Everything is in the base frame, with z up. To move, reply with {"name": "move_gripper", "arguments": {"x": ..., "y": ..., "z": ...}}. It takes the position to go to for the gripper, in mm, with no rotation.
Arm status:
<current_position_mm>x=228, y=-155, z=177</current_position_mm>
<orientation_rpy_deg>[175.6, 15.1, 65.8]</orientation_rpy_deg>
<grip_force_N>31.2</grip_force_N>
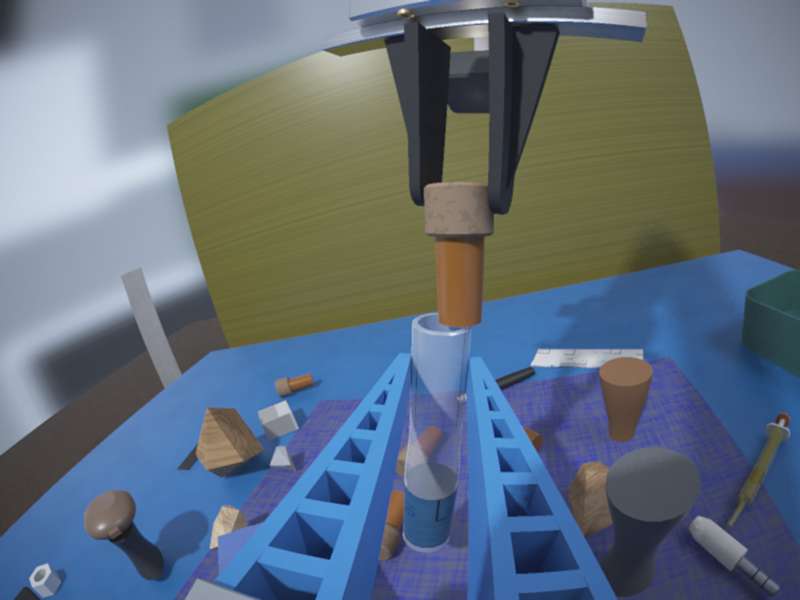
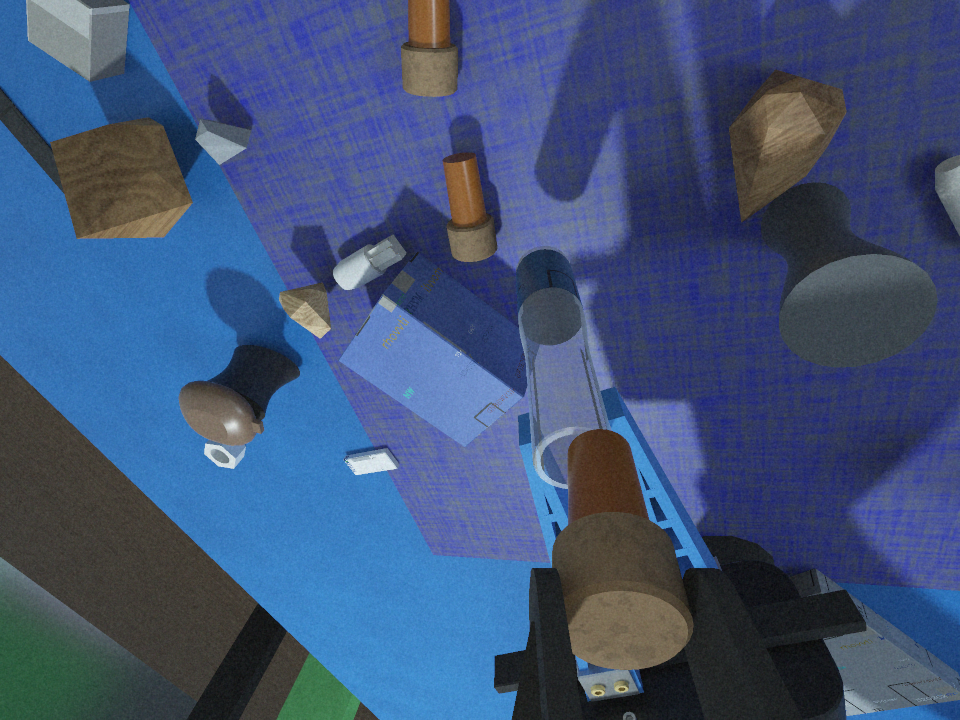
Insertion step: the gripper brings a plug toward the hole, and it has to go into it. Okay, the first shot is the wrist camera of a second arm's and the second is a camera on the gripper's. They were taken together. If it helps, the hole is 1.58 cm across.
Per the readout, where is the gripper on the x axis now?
228 mm
